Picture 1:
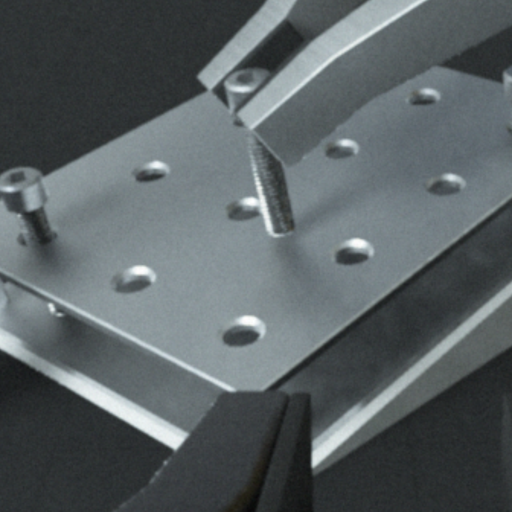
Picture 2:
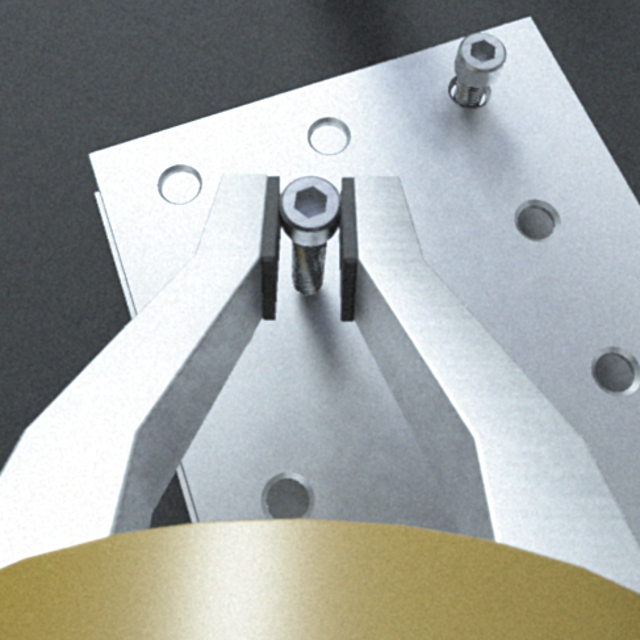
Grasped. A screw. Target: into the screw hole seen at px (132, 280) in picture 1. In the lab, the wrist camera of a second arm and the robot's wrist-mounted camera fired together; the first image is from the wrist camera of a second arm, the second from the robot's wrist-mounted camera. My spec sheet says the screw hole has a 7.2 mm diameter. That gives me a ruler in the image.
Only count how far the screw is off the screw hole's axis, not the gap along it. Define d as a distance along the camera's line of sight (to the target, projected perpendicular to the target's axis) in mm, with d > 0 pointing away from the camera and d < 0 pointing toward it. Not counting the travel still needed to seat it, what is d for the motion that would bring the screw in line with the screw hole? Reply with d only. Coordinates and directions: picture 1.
-4.0

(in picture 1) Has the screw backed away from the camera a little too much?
Yes

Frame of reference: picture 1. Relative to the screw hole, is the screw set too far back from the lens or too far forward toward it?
Too far back from the lens, 4.0 mm.

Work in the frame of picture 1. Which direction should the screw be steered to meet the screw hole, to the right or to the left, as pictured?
It should be steered to the left.

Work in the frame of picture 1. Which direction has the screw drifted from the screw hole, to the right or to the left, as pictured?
It has drifted to the right.
